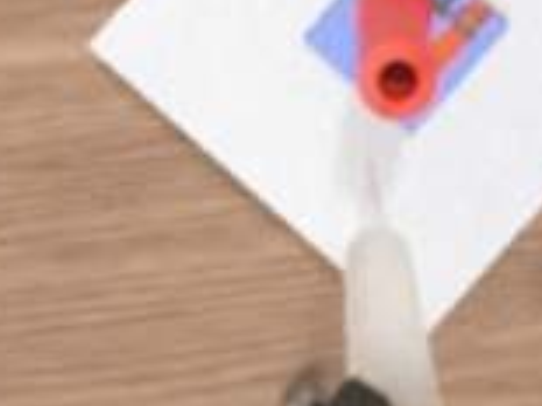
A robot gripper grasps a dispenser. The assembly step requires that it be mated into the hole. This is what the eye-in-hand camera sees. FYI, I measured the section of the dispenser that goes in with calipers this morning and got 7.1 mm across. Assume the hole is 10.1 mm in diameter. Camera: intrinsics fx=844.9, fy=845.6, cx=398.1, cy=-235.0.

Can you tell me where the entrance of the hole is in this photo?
[397, 80]
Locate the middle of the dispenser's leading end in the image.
[365, 153]
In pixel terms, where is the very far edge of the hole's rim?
[397, 102]
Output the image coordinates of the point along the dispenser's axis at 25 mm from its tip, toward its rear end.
[371, 201]
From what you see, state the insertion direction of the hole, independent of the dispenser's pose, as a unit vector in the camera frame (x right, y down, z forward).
[-0.02, -0.01, 1.00]
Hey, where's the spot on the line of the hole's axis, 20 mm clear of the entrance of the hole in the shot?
[399, 117]
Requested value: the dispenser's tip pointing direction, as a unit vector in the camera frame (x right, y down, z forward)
[-0.08, 0.09, 0.99]
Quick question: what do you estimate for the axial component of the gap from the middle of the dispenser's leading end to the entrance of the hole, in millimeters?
10.6
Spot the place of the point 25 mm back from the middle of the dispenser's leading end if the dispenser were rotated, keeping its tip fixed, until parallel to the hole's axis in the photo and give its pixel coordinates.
[363, 215]
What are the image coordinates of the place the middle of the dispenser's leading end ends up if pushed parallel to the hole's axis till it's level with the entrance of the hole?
[366, 131]
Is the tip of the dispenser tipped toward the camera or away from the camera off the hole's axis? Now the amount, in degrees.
6.0° away
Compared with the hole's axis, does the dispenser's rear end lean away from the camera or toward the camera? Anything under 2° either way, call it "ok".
Toward
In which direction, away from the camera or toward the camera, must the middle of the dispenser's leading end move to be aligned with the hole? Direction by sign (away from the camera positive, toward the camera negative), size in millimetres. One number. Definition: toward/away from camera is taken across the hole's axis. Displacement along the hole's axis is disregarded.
-11.7
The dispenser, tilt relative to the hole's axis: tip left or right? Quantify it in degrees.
3.4° left
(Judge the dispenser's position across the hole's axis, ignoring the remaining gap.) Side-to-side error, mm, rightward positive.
-7.4 mm
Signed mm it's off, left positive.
7.4 mm
